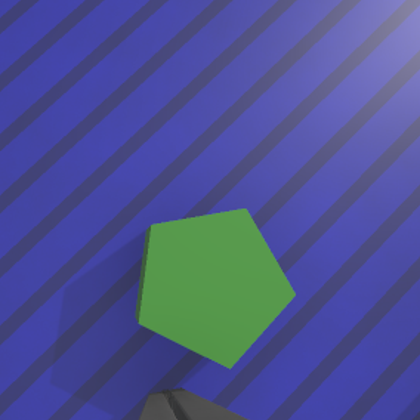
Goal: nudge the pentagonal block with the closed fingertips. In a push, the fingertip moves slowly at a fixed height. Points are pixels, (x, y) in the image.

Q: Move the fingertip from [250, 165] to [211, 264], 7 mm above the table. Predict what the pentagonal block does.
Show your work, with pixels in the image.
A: In the image, it goes mostly down.
The center of mass is at [205, 281].
The push's line passes through the center of mass.
Pushing down, through the center of mass, slides it with almost no turn.
Answer: It slides along with almost no turn.
